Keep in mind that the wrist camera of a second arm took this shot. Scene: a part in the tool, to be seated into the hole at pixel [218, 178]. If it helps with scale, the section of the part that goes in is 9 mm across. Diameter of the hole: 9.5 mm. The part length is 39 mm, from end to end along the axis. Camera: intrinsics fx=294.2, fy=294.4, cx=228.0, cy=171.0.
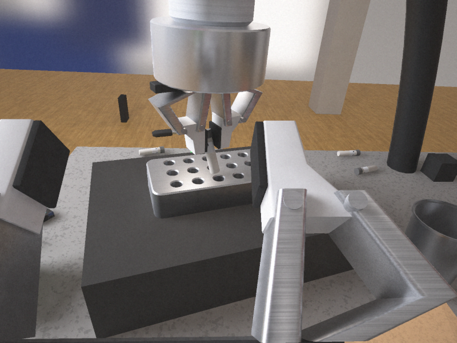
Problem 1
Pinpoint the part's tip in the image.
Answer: (215, 172)
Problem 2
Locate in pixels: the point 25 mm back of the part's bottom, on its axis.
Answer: (208, 145)
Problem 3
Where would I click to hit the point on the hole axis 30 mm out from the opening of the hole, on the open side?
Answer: (220, 147)
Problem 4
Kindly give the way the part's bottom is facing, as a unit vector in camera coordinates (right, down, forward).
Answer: [0.22, 0.93, 0.31]
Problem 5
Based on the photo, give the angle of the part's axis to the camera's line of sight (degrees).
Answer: 72.5°
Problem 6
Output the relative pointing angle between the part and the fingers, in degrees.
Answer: 20.7°
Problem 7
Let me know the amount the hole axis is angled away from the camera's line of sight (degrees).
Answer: 58.0°
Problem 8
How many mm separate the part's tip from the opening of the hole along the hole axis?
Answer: 2.6 mm
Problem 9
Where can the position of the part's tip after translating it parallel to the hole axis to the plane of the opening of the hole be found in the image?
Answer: (215, 174)
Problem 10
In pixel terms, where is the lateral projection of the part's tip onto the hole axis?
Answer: (219, 175)
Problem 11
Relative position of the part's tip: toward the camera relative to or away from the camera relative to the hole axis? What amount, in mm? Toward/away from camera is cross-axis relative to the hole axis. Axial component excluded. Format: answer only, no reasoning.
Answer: away, 5.5 mm
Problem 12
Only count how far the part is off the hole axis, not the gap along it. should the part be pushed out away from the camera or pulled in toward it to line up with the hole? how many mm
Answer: pulled in toward the camera, 5.5 mm
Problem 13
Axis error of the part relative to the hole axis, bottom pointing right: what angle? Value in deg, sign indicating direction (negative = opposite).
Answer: 15.5
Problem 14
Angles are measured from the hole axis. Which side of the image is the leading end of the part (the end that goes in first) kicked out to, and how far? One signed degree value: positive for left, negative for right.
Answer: -15.5°
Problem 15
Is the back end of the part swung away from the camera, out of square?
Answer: Yes
